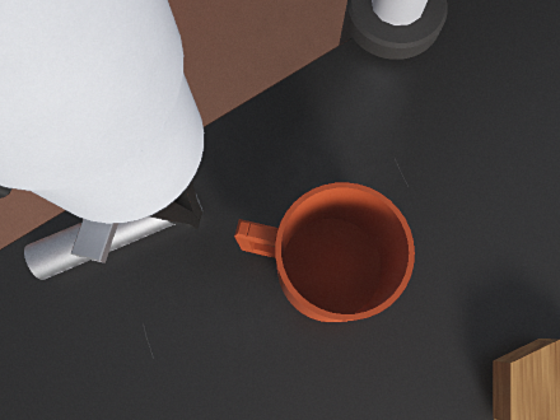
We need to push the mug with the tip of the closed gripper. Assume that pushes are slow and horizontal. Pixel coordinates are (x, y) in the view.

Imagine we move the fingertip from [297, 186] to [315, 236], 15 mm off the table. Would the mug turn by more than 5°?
No
